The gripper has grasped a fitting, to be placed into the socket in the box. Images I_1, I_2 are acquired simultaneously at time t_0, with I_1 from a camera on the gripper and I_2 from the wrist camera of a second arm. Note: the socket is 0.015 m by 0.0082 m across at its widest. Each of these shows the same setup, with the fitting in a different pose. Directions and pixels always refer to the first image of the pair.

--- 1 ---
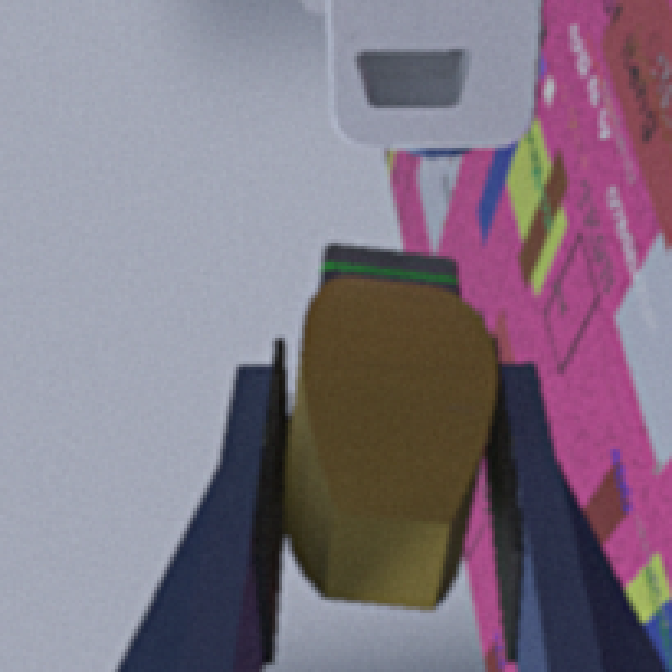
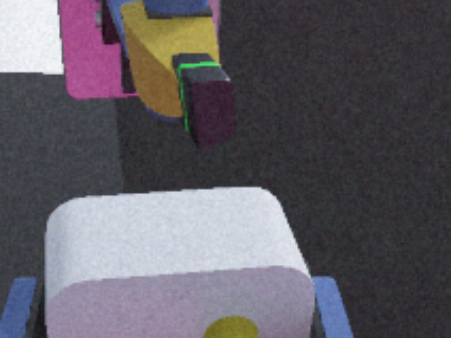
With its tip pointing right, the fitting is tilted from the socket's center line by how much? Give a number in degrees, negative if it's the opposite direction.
0
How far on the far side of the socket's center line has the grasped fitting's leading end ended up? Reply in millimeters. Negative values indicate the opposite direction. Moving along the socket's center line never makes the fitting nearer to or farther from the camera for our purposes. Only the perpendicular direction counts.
7
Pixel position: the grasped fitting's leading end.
[386, 280]
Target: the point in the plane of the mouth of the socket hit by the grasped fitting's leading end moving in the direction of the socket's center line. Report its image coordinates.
[384, 127]

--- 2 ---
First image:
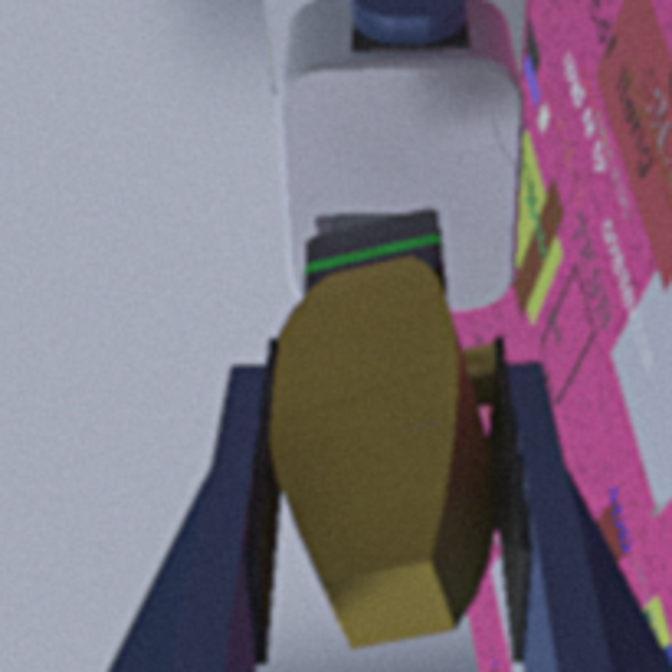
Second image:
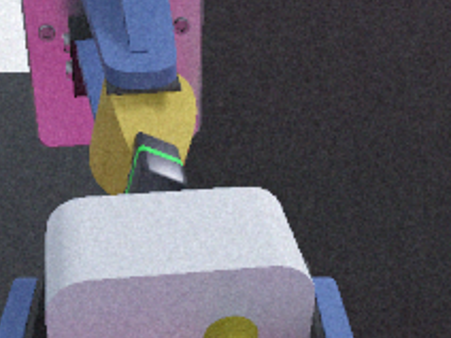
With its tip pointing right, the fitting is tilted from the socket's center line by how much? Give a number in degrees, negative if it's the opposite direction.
0
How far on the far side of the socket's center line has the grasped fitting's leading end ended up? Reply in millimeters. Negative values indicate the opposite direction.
-6
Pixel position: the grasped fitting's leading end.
[379, 249]
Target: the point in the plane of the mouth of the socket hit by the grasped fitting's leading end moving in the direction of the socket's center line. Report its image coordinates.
[378, 195]

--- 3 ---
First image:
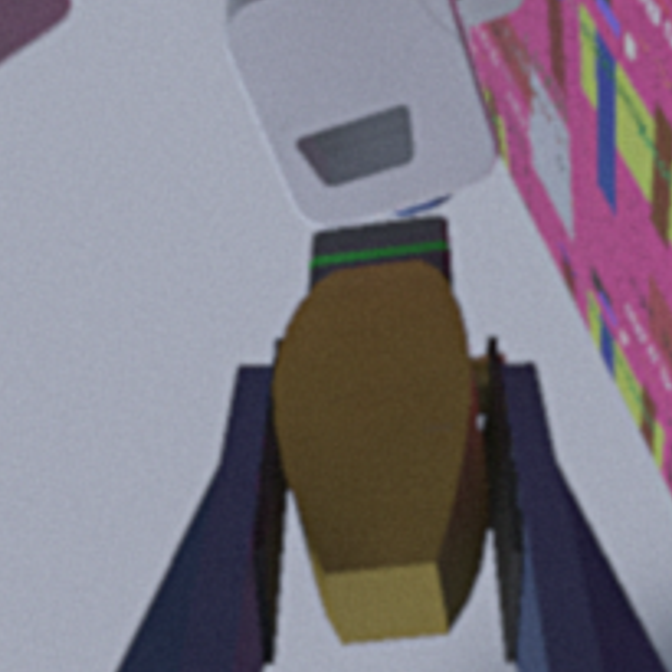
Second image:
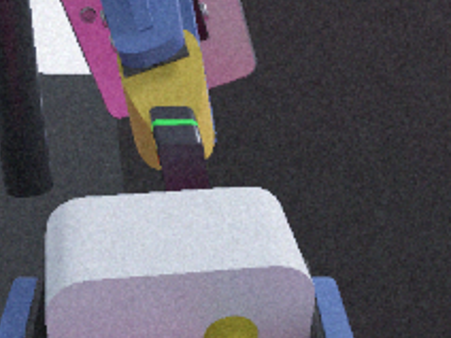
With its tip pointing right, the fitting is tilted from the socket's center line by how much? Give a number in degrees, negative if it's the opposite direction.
3
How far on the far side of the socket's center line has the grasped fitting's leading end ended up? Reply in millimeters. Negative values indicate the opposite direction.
0
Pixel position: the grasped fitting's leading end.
[383, 250]
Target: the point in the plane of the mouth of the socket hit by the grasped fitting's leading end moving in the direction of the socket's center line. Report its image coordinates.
[373, 144]

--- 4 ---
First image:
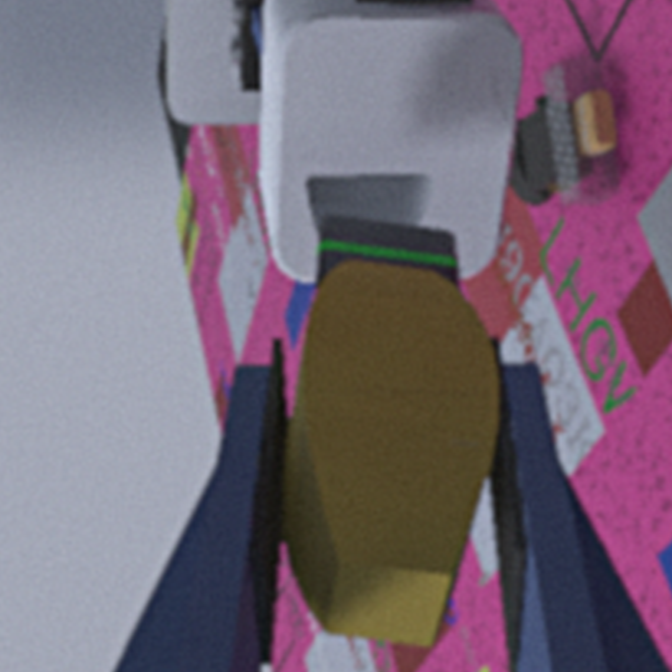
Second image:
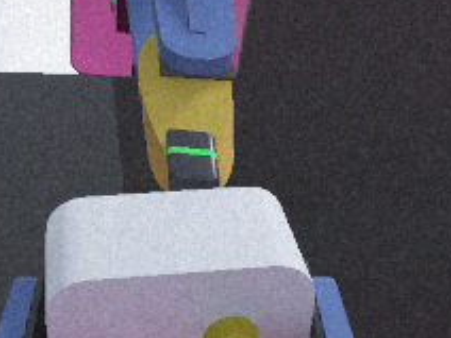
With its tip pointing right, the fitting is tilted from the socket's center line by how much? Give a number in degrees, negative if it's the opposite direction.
10
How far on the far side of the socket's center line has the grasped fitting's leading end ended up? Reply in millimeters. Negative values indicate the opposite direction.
0
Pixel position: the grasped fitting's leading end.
[383, 250]
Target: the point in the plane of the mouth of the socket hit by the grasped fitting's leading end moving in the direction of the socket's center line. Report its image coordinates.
[368, 205]

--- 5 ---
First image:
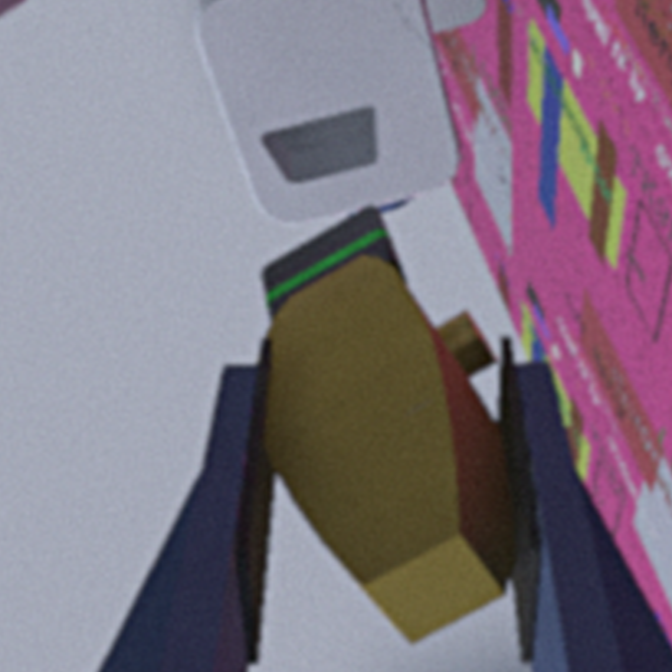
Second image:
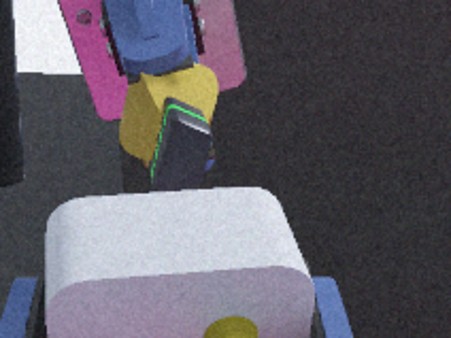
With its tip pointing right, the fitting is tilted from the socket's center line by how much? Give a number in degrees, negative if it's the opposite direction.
-7
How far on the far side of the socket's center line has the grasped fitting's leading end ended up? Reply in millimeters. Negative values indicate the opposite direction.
0
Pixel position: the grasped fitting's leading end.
[332, 260]
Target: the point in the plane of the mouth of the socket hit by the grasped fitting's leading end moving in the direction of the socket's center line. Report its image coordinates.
[325, 148]

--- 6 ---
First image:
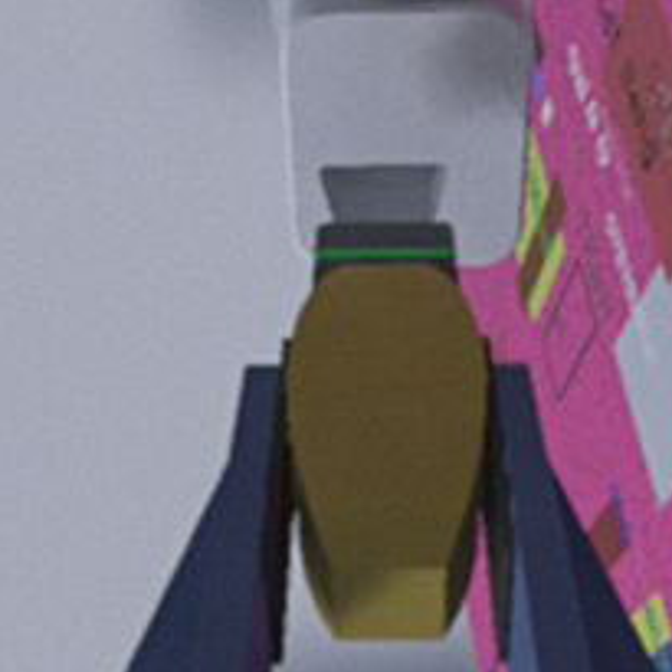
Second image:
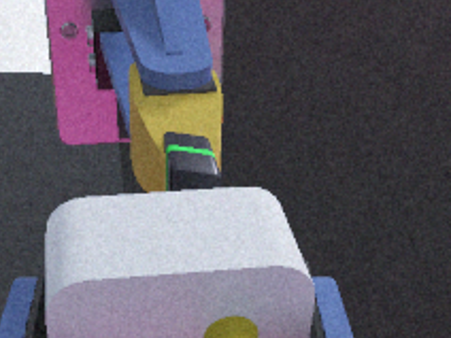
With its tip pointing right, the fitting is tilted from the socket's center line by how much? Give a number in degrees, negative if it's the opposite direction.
0
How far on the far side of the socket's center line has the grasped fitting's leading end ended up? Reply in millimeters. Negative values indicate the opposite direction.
0
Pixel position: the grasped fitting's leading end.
[384, 250]
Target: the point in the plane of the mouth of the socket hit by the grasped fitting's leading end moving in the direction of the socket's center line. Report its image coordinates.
[384, 195]
